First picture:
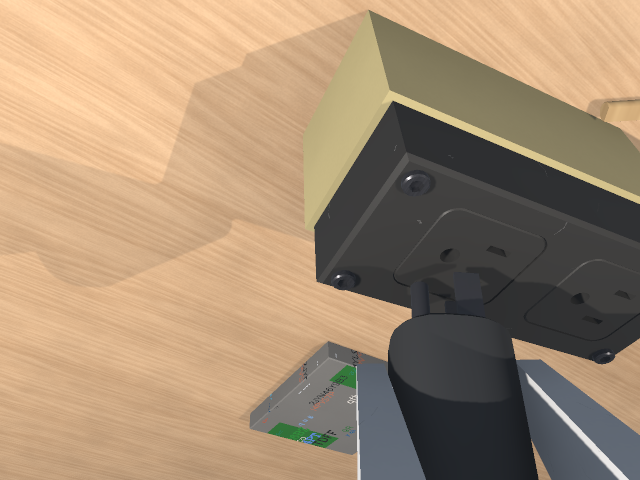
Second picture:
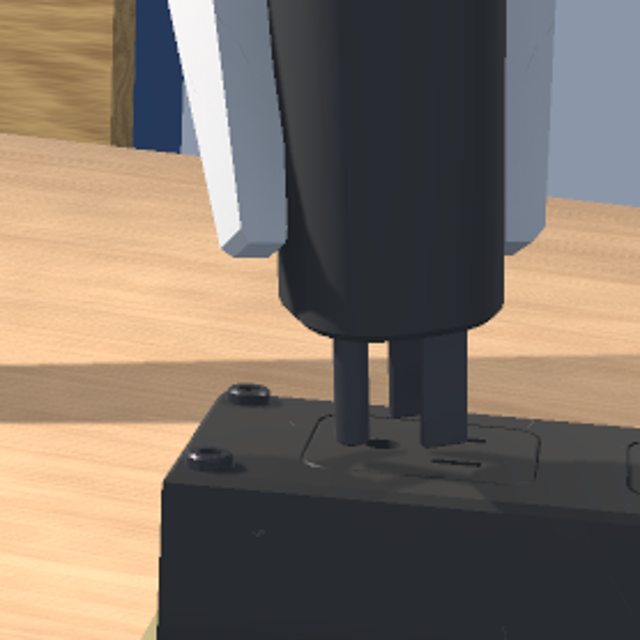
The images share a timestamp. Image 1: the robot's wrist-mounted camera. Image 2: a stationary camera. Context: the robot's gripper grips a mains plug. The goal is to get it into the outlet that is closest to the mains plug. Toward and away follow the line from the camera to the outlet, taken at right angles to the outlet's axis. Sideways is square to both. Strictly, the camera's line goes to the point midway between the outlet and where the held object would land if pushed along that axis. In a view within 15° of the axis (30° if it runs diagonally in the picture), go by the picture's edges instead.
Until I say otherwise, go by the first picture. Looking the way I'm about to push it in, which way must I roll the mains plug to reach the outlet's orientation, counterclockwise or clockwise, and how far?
Clockwise, 25°.
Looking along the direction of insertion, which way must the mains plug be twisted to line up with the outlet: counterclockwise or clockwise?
clockwise
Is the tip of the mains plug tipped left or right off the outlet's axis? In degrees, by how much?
right, 7°
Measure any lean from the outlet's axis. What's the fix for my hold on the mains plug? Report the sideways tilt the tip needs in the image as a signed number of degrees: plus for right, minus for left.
-7°
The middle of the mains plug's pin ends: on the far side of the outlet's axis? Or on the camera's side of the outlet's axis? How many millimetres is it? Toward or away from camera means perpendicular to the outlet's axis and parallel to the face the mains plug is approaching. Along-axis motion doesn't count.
far side, 3.1 mm
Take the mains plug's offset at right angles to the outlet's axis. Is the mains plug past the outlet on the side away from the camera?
Yes
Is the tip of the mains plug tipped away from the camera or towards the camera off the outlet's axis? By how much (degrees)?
towards, 1°
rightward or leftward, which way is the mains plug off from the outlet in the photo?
leftward
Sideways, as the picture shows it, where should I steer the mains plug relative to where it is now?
Further right
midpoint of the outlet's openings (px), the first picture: (468, 261)
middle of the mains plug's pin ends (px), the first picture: (441, 287)
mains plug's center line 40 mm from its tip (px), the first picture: (455, 434)
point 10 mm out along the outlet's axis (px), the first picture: (477, 290)
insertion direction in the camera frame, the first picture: [-0.02, -0.69, 0.73]
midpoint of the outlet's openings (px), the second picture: (423, 447)
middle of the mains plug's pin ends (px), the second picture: (393, 435)
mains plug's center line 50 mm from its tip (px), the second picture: (386, 63)
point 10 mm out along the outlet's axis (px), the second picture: (428, 378)
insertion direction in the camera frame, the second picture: [-0.06, 0.91, 0.42]
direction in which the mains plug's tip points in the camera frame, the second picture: [0.04, 0.87, 0.50]
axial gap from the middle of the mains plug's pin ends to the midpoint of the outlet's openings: 3.6 mm
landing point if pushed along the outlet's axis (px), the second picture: (391, 460)
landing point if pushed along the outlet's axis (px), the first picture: (438, 276)
